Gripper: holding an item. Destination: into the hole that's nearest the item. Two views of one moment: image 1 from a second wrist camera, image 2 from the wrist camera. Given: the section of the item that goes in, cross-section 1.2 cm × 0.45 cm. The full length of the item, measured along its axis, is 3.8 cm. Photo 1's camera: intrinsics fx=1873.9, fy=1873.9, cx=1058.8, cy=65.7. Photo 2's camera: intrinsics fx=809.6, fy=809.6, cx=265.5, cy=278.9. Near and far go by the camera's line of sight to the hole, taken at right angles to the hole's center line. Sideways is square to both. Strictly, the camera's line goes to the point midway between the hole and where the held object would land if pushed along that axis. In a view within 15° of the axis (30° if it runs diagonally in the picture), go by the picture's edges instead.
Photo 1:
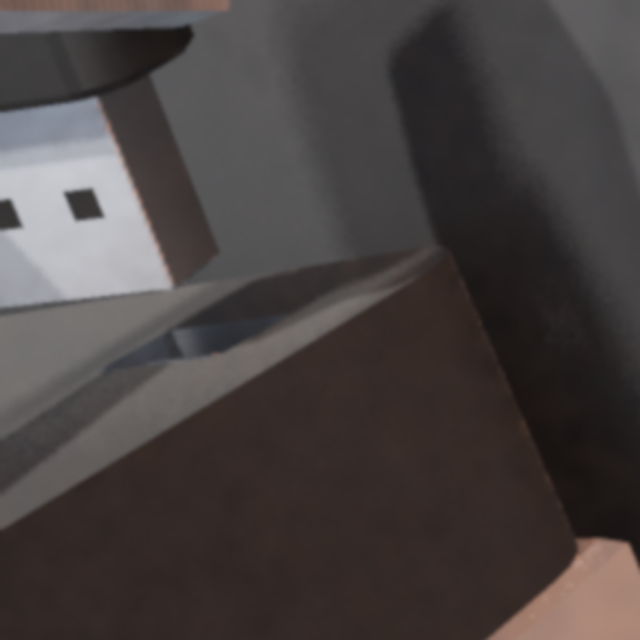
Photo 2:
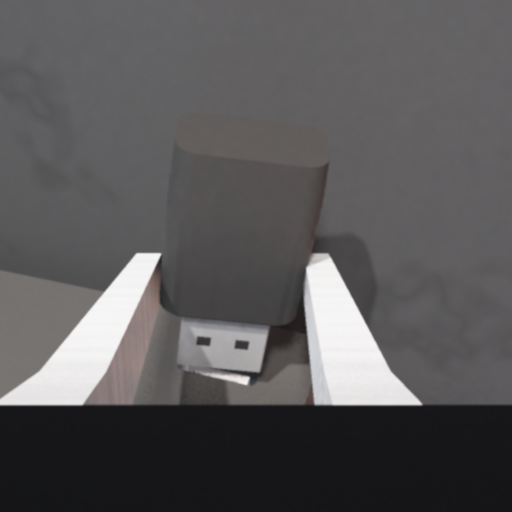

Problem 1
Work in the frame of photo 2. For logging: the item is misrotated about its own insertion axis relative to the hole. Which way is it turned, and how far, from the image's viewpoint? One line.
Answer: counterclockwise 17 degrees
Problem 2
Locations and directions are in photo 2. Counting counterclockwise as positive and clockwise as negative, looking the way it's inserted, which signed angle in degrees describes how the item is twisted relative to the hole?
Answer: 17°
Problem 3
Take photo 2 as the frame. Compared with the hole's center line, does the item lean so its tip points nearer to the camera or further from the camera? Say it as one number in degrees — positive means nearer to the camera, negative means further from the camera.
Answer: -5
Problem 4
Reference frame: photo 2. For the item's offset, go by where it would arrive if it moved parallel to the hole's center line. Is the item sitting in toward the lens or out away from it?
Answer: in
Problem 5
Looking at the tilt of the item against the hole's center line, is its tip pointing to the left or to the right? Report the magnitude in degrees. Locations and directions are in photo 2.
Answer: Left, 8°
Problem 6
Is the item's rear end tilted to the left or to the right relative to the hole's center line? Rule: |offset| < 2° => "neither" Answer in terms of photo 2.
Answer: Right
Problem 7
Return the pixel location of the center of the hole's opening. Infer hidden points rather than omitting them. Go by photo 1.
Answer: [192, 342]
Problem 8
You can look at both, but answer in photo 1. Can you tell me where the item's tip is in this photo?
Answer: [108, 283]
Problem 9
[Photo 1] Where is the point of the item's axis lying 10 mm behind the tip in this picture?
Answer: [40, 121]
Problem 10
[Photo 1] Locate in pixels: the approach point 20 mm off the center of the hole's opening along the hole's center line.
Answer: [42, 28]
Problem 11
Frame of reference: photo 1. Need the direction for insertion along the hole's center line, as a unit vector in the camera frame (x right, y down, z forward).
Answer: [0.32, 0.92, 0.22]
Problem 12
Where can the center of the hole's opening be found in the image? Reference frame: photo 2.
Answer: [220, 365]
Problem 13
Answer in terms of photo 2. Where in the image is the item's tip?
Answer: [219, 357]
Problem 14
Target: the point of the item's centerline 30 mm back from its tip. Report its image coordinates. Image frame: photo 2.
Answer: [244, 194]
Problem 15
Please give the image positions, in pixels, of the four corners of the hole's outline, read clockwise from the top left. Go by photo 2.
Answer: [187, 346], [264, 362], [254, 386], [175, 368]
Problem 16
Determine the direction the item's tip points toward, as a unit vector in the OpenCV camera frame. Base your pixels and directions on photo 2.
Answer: [-0.14, 0.72, 0.68]
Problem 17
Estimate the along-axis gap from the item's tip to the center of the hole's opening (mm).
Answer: 6 mm
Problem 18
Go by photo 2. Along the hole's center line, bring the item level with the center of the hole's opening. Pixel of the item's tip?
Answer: [220, 384]
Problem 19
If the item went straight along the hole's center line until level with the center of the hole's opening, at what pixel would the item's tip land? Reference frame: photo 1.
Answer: [151, 372]
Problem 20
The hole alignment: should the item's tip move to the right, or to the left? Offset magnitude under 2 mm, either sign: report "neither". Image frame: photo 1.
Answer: Right
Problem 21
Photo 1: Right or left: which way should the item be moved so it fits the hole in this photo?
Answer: right
